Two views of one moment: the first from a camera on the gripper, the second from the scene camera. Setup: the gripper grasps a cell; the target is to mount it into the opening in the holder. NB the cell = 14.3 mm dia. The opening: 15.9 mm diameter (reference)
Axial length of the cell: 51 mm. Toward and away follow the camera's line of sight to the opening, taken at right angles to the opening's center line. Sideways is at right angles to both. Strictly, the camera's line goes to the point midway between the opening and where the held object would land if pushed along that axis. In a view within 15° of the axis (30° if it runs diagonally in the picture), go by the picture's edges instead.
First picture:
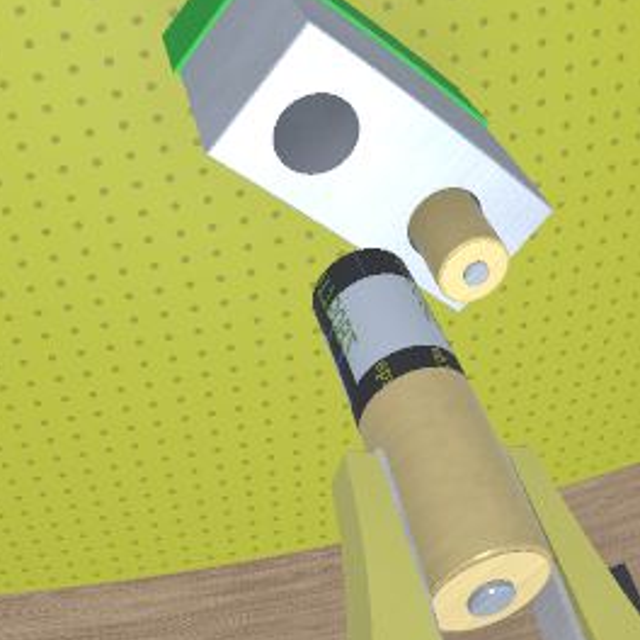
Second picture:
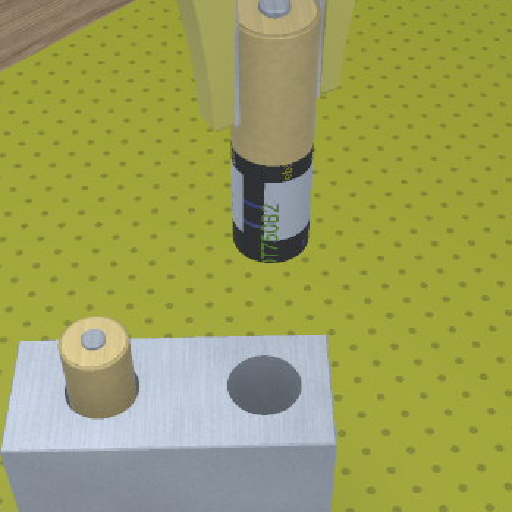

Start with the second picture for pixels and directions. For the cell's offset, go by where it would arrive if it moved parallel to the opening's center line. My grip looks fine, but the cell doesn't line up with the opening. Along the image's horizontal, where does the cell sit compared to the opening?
To the right of it.
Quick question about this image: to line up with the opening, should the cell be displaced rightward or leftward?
It should be displaced leftward.
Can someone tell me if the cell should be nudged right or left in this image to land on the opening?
It should be nudged left.
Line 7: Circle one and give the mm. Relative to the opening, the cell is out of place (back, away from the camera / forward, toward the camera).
Back, away from the camera, 4.4 mm
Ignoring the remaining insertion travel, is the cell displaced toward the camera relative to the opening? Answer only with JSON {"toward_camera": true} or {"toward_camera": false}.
{"toward_camera": false}
